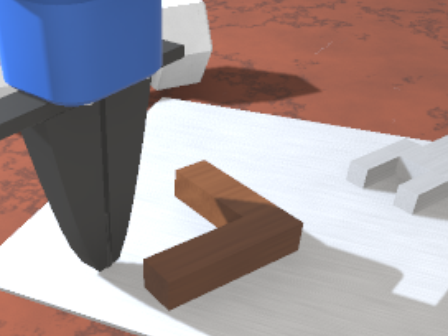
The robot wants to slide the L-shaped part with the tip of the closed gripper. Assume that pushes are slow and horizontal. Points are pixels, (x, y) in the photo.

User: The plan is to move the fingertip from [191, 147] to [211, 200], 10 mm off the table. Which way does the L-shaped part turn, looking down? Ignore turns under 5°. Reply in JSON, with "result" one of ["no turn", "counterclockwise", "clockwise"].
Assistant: {"result": "no turn"}
